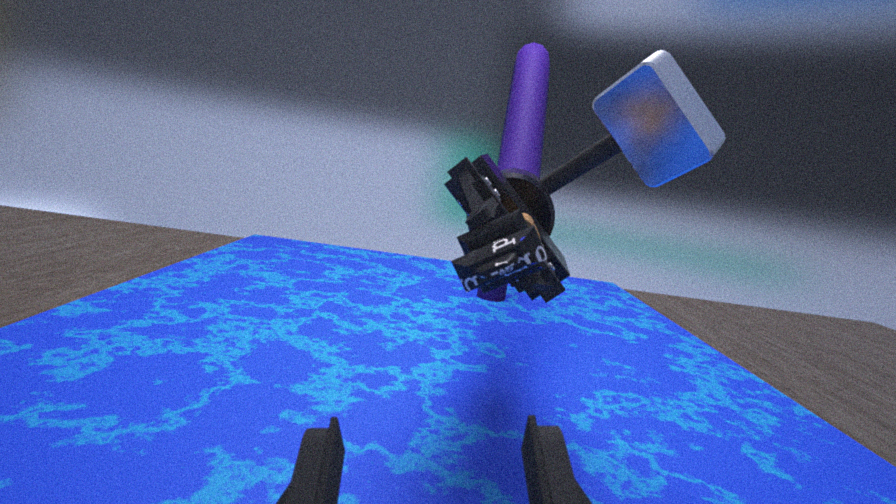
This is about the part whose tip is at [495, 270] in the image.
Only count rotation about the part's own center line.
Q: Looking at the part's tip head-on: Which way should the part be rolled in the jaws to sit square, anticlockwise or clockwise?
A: anticlockwise
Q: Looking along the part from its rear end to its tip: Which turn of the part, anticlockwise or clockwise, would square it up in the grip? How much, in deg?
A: clockwise, 12°
